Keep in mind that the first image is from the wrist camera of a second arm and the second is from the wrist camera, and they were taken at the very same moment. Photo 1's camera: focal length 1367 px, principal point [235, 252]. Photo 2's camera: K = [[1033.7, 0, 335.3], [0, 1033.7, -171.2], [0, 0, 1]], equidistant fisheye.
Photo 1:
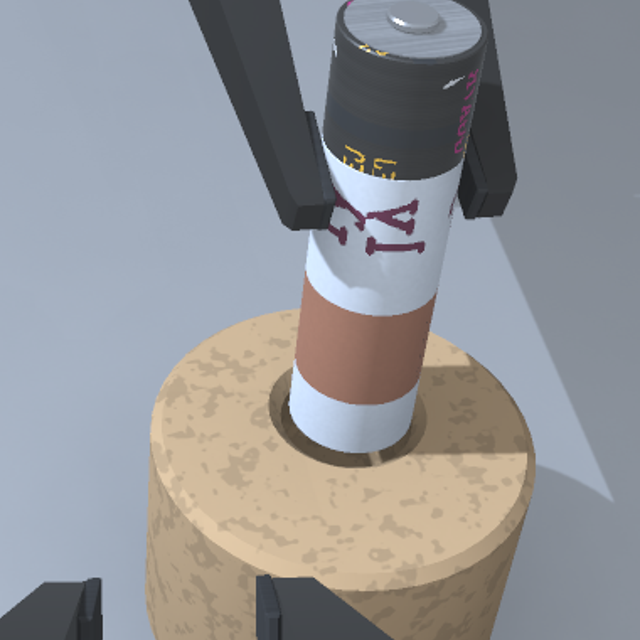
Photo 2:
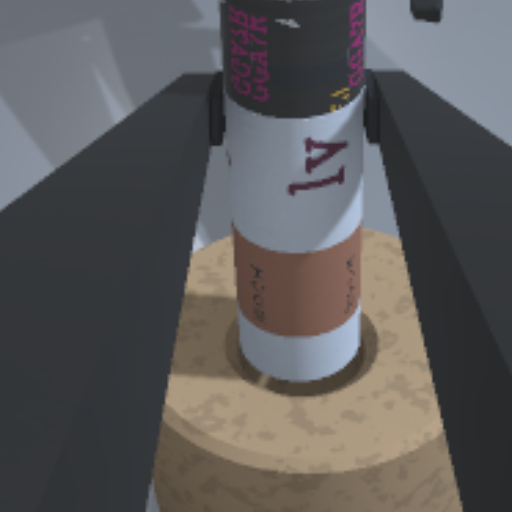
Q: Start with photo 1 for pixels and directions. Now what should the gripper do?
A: It's lined up and straight, so guide it straight in.
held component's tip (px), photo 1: [350, 409]
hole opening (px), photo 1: [347, 409]
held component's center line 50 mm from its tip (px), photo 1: [395, 127]
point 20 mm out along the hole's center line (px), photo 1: [363, 307]
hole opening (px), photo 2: [301, 342]
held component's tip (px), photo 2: [299, 340]
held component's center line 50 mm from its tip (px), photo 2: [293, 68]
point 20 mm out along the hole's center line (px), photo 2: [299, 247]
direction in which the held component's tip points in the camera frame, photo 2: [0.00, 0.95, 0.30]
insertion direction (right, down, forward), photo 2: [0.00, 0.95, 0.30]
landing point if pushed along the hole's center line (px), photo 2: [299, 341]
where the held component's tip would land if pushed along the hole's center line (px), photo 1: [349, 410]
